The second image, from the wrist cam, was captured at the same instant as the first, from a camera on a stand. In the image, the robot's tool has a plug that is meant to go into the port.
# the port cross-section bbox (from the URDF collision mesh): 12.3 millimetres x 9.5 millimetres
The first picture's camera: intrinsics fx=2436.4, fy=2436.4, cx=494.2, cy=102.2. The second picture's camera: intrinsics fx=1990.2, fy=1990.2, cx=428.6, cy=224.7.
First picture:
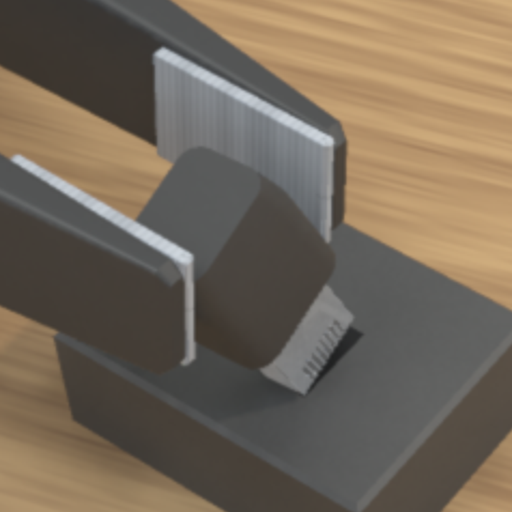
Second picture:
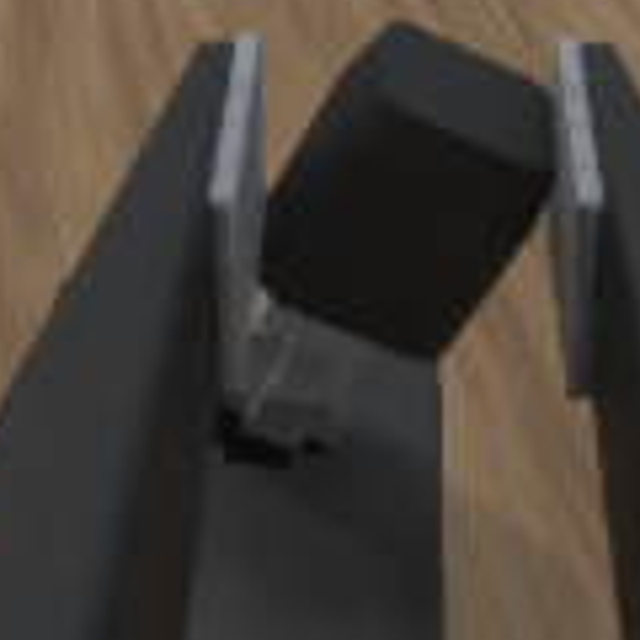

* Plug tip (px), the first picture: (309, 346)
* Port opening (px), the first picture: (312, 352)
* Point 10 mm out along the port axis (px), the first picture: (305, 300)
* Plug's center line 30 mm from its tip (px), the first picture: (213, 239)
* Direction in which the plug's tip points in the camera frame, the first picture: [0.31, 0.49, 0.81]
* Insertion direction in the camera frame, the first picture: [0.02, 0.71, 0.70]
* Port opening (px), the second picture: (261, 423)
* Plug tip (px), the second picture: (273, 398)
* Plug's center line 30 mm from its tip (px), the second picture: (435, 153)
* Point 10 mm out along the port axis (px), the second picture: (270, 330)
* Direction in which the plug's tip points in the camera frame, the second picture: [-0.47, 0.69, 0.55]
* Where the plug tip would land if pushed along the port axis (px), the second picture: (271, 420)
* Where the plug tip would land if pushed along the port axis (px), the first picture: (311, 359)
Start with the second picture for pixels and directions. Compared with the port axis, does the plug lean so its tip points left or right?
Left
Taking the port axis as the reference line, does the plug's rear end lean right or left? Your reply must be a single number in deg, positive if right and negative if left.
20.6
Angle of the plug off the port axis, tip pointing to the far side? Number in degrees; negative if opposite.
6.1
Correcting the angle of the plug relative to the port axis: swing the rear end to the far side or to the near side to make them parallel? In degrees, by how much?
Far side, 6.1°
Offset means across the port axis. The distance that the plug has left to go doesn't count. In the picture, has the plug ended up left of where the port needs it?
No
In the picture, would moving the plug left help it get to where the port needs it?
Yes
